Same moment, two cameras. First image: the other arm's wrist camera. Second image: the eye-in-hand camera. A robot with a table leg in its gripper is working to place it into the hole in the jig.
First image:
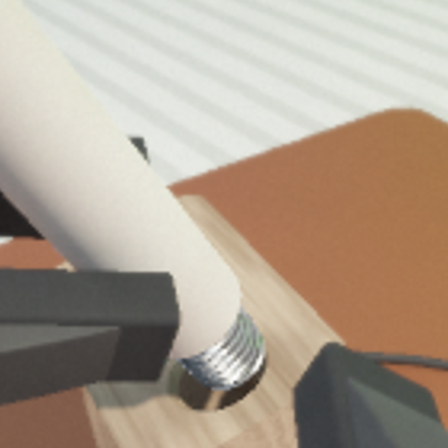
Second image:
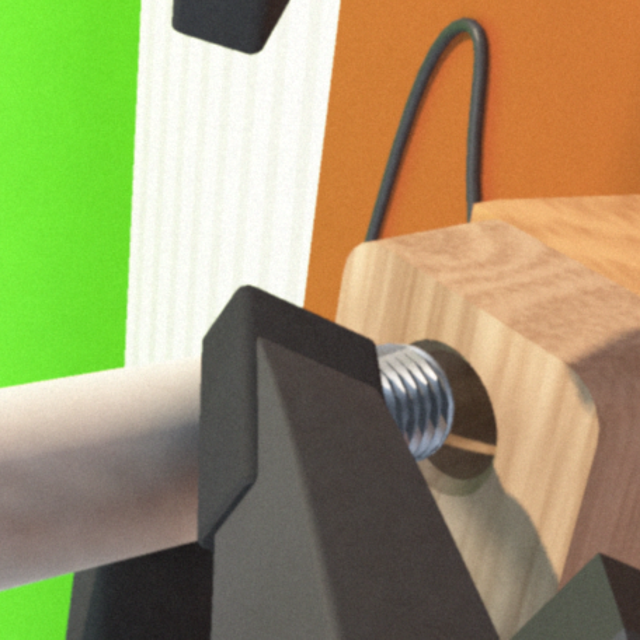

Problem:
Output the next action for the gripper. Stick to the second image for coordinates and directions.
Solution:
Swing the table leg's rear end 16° to the far side, pivoting on its tip. Move the table leg 3 mm toward the bottom of the picture and 2 mm to the near side. Then guide it straight in.
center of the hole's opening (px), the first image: [216, 371]
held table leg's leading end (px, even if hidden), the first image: [228, 355]
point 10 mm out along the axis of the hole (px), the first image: [198, 336]
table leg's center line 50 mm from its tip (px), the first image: [101, 206]
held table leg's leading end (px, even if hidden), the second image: [406, 401]
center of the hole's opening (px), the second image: [439, 417]
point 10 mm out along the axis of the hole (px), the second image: [381, 434]
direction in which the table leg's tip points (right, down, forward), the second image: [0.68, -0.02, 0.73]
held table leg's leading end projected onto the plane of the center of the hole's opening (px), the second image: [423, 396]
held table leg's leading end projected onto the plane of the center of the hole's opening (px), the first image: [234, 366]
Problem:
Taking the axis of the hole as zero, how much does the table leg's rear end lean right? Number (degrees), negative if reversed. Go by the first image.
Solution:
-9
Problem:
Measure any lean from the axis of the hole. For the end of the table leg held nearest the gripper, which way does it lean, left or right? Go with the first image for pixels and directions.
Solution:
left
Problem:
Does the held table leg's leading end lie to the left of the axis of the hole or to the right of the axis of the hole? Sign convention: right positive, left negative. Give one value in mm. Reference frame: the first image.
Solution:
4
